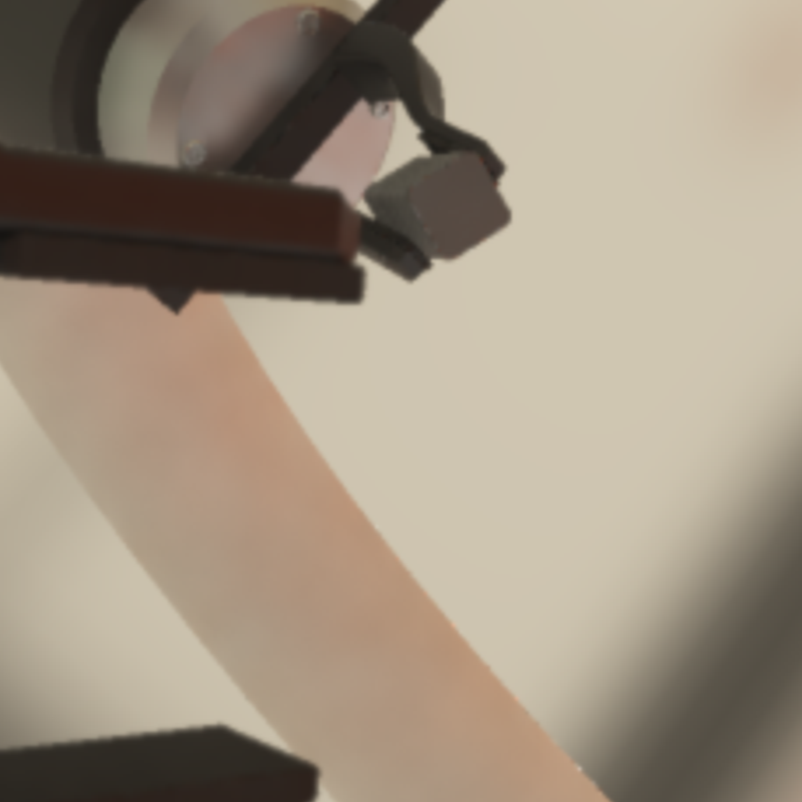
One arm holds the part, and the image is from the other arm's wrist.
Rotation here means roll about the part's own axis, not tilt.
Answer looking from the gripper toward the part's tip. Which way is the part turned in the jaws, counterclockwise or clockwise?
counterclockwise
